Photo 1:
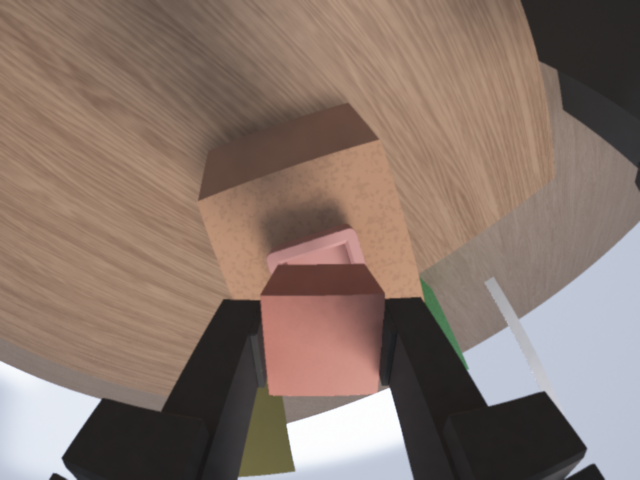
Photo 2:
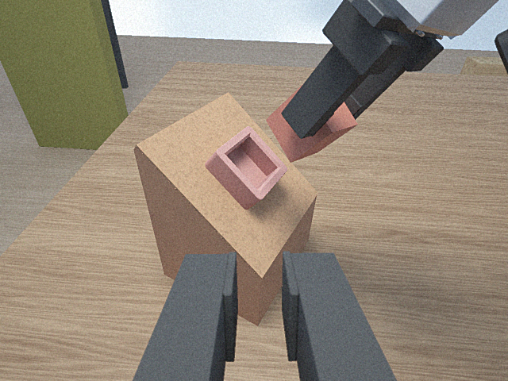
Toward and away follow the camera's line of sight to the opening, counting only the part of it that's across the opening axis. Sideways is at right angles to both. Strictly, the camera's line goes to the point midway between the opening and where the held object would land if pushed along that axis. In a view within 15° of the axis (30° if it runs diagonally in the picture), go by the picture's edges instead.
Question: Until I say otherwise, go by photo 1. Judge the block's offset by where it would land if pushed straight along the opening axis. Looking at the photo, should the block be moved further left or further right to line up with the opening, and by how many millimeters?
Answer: Further right, 1.5 mm
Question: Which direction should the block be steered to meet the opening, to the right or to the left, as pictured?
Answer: It should be steered to the right.
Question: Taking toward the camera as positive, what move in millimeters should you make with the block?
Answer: -5.4 mm
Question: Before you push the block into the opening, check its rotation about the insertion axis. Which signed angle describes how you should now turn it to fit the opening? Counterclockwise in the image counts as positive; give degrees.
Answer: +17.4°
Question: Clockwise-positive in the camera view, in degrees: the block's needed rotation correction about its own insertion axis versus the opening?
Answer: -17.4°
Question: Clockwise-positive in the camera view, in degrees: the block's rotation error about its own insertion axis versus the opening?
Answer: 17.4°
